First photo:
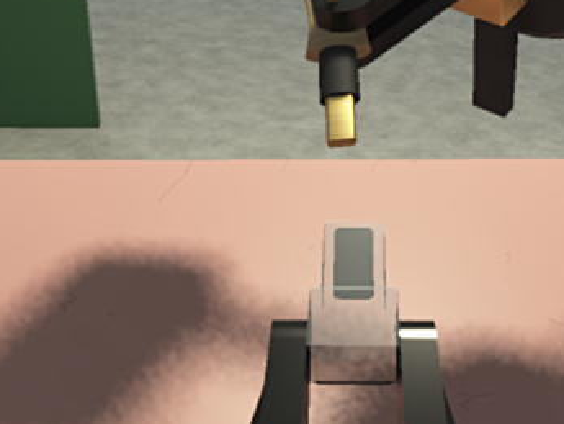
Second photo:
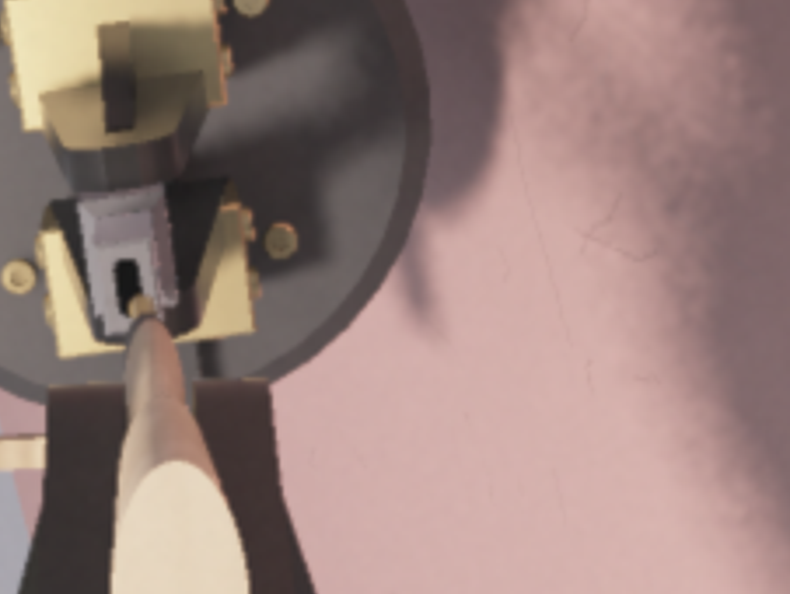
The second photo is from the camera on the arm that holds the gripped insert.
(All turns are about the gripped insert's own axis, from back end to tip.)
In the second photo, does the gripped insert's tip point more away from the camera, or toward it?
away
